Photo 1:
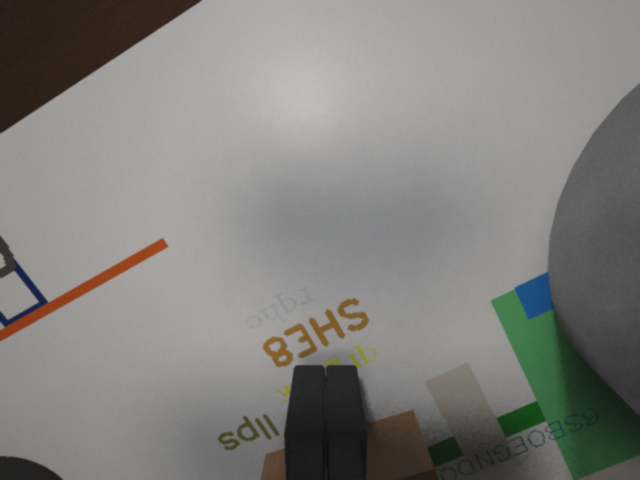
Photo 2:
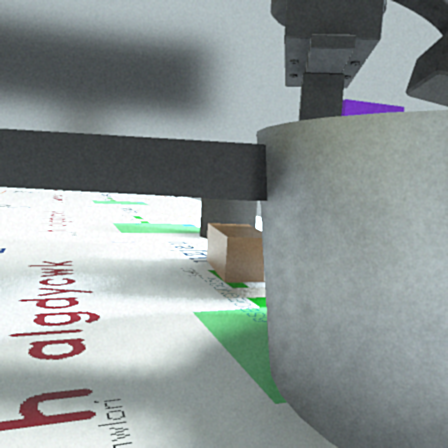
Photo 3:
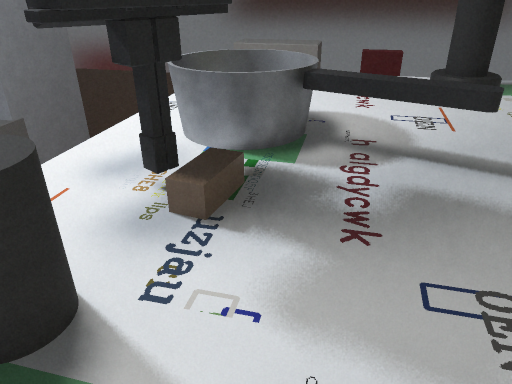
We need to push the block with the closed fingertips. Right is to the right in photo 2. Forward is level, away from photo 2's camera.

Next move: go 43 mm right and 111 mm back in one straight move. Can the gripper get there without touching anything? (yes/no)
no
